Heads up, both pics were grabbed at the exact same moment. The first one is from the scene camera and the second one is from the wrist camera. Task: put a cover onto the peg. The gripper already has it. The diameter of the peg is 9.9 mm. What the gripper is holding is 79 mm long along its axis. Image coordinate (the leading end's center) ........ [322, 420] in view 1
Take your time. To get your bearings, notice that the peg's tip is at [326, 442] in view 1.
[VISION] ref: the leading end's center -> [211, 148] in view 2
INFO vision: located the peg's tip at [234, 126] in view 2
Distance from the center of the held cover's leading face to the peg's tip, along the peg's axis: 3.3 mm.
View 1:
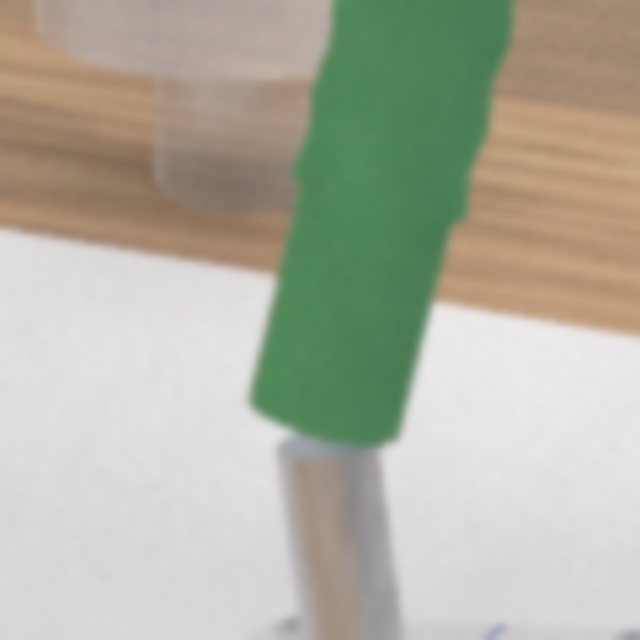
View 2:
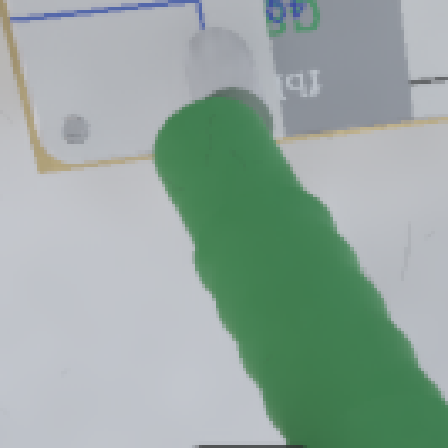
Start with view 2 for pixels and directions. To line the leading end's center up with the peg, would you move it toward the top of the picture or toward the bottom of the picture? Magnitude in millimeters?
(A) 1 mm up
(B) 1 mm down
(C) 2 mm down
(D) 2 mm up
D
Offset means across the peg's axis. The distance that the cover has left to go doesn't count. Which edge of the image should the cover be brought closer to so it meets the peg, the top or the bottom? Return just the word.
top
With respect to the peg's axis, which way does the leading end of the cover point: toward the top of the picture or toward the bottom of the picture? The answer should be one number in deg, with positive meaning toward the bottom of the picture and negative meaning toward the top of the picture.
-17
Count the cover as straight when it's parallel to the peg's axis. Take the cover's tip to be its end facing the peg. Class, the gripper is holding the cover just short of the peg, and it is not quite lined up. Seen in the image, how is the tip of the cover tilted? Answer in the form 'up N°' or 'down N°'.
up 17°
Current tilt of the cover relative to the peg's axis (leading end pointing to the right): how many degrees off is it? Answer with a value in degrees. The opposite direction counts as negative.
-12
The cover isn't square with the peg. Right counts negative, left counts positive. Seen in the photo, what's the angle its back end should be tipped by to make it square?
12°
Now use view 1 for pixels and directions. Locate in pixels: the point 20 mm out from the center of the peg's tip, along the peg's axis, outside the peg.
[299, 238]
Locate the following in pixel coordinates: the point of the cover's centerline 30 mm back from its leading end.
[398, 114]
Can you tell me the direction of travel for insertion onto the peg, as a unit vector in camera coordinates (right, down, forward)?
[0.14, 0.98, 0.17]
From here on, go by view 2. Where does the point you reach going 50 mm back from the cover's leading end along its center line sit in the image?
[348, 395]
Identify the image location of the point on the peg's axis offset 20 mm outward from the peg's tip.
[245, 169]
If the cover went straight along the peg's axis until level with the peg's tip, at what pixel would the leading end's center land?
[209, 141]
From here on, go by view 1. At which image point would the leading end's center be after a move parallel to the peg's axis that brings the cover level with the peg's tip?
[327, 454]
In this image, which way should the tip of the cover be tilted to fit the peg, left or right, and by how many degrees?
Right, 21 degrees
